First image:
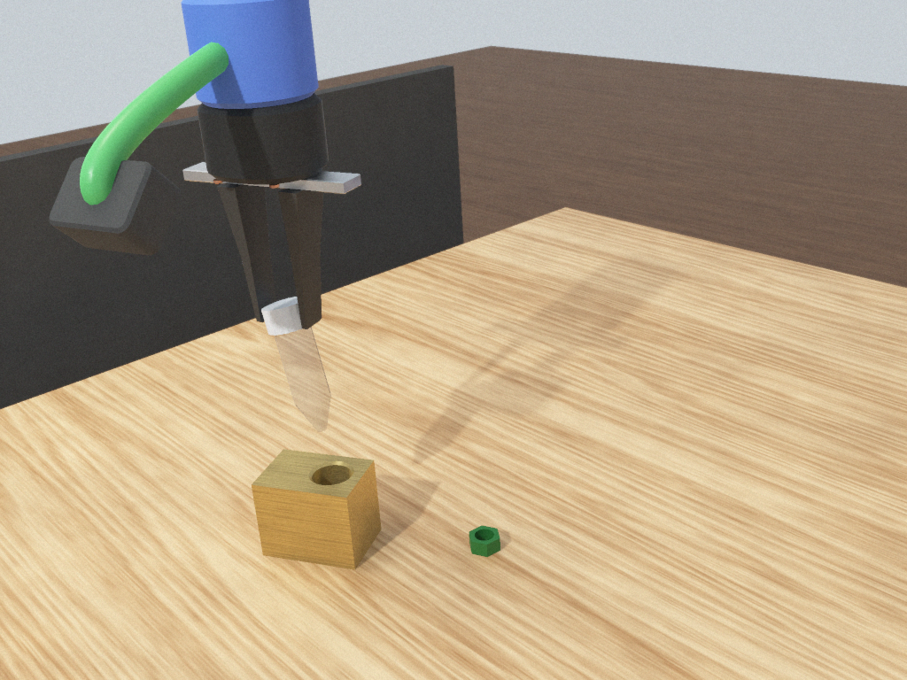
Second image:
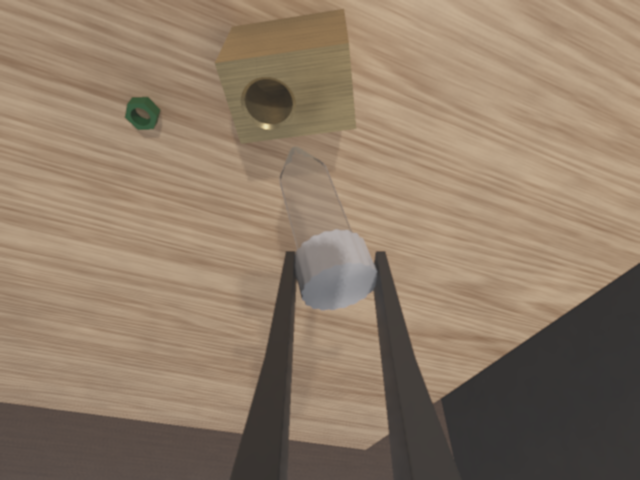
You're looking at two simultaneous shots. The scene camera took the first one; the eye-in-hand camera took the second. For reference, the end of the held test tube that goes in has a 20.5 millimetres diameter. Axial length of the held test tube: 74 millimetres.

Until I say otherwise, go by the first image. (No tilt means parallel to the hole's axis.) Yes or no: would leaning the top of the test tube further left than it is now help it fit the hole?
no
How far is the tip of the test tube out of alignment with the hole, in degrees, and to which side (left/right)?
9 degrees, right
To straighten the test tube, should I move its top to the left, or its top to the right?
Top to the right
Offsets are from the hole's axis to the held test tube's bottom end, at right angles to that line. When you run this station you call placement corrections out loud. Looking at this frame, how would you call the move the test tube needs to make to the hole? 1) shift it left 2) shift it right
2
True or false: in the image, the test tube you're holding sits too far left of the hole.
True
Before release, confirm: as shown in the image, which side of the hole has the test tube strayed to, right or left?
Left
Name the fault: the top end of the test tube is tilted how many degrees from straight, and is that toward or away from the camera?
11 degrees away from the camera
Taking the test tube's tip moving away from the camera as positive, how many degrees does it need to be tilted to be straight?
11°
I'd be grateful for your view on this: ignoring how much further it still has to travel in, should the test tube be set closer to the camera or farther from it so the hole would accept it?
closer
